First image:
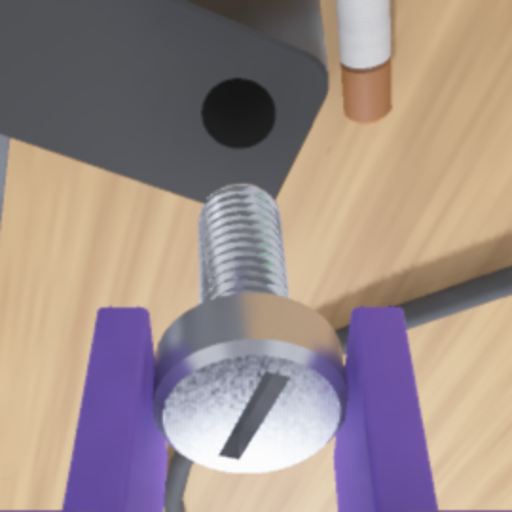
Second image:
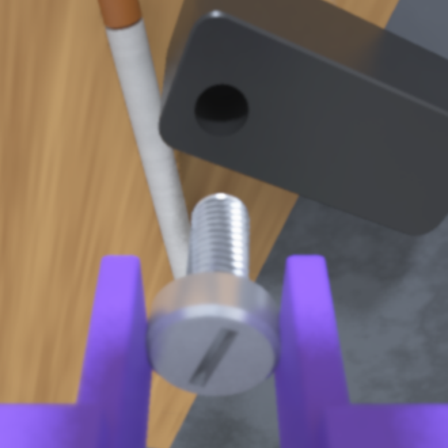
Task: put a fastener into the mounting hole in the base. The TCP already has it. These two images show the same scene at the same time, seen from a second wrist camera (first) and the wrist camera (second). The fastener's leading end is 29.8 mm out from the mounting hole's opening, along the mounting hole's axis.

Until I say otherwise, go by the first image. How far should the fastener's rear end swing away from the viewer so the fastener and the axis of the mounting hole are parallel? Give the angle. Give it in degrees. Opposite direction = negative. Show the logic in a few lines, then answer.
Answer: If it were straight, the fastener would be seen about 35° from end-on
It's seen about 35° from end-on
Its rear end leans 35 - 35 = 0°
Final answer: 0
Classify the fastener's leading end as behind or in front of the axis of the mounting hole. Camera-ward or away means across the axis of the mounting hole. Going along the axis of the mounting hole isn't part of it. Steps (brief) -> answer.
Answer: The first image: tip at (239, 217), mounting hole at (238, 114)
The second image: tip at (220, 216), mounting hole at (221, 111)
Let g be the gap along the axis, d the offset away from the first image's camera, and s the offset to the right in the first image
s ≈ 0.3 mm
In the first image it looks 11.4 mm out along the axis: 0.49 g + 0.87 d = 11.4
In the second image it looks 16.7 mm out along the axis: 0.46 g - 0.89 d - 0.05 s = 16.7
Solving: g = 29.5 mm, d = -3.5 mm
Final answer: in front
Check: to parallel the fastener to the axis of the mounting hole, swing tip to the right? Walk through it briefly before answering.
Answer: Tip at (239, 217)
30 mm back along its center line: (250, 402)
If it were straight, that would be at (236, 403)
The difference has a component of 14.1 px to the right
At about 10.26 px/mm, that's 14.1 / 10.26 = 1.4 mm
Its rear end leans asin(1.4 / 30) = 3° that way, so its tip points to the left
Final answer: yes
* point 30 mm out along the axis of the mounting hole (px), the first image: (236, 242)
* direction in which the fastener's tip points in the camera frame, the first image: [-0.05, -0.78, 0.62]
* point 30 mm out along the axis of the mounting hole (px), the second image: (223, 200)
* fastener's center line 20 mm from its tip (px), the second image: (215, 297)
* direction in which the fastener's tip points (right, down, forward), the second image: [0.05, -0.77, 0.64]
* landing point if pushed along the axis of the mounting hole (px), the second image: (219, 127)
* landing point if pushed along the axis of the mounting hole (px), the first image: (241, 91)
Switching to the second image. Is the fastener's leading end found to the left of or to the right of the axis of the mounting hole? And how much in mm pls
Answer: 0.5 mm left
